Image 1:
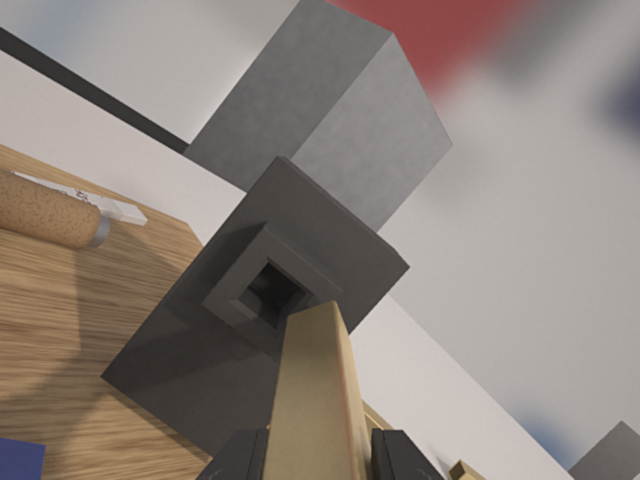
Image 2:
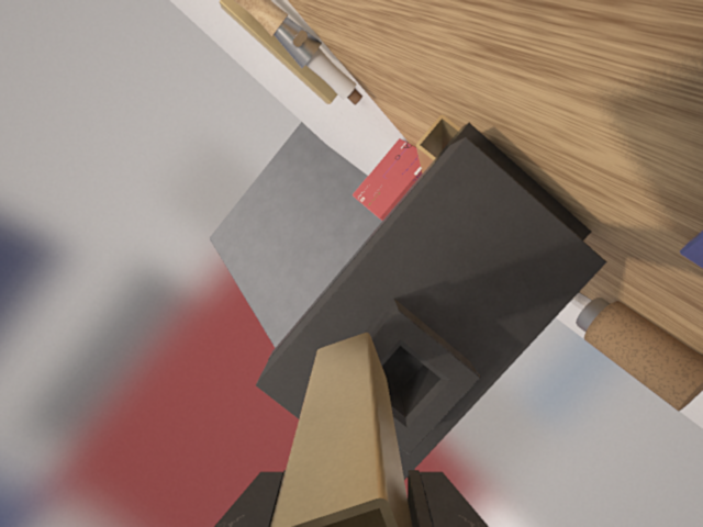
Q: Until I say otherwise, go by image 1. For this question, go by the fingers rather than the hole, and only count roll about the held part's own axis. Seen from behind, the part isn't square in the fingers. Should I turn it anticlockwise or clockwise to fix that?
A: clockwise
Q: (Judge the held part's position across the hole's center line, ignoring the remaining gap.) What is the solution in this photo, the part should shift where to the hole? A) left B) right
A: A
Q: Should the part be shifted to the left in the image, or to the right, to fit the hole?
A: It should be shifted to the left.
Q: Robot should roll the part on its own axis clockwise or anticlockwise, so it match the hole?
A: anticlockwise
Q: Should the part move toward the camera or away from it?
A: toward
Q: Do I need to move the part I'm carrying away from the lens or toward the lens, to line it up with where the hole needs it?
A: I need to move it toward the lens.
